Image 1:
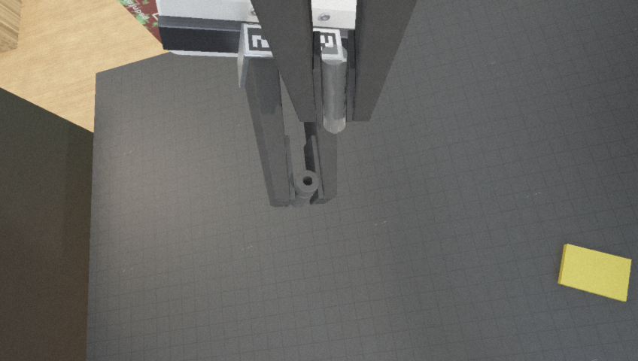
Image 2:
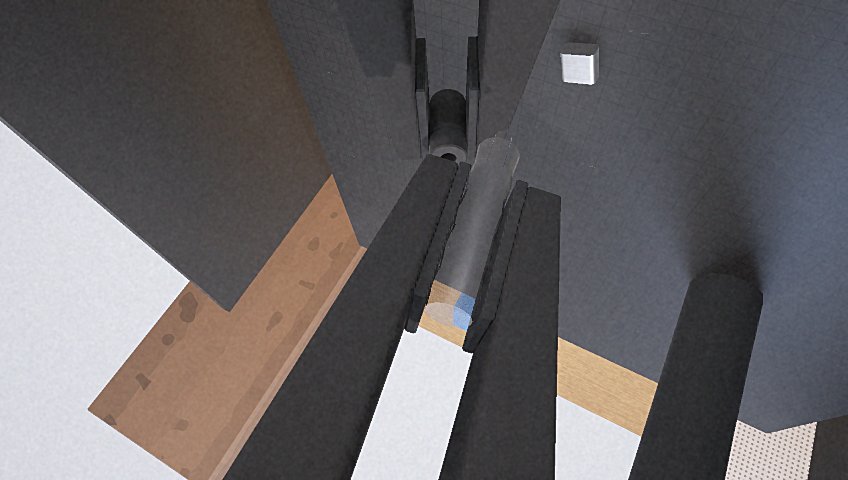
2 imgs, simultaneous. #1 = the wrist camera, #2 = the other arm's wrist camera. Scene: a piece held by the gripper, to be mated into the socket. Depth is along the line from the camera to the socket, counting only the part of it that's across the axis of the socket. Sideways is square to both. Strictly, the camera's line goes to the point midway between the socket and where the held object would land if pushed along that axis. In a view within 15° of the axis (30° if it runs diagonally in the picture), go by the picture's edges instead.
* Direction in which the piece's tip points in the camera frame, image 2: [0.30, -0.79, 0.54]
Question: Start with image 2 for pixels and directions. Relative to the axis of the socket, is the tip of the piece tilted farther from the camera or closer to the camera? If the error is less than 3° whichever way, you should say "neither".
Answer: Farther
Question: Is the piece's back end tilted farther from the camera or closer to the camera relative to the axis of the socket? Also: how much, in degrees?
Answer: 4° closer
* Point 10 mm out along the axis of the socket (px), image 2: [448, 187]
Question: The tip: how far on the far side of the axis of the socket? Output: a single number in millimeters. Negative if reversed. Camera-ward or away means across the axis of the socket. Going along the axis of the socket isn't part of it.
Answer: -18.4
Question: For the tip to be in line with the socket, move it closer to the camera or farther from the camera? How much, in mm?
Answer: 18.4 mm farther
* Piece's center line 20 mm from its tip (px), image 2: [483, 201]
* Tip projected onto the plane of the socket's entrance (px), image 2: [500, 104]
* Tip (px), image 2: [503, 137]
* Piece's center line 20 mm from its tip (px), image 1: [334, 103]
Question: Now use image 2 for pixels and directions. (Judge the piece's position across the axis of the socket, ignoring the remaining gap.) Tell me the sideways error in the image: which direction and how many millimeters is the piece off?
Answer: Right, 14.1 mm
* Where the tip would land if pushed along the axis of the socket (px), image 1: [328, 141]
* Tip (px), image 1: [334, 130]
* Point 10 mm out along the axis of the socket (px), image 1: [312, 171]
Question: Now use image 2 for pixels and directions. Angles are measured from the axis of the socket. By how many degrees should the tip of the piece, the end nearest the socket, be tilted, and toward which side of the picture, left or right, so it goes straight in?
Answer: 16° to the left
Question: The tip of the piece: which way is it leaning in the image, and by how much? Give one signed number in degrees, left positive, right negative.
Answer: -16°
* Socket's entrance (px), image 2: [448, 158]
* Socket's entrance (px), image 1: [307, 180]
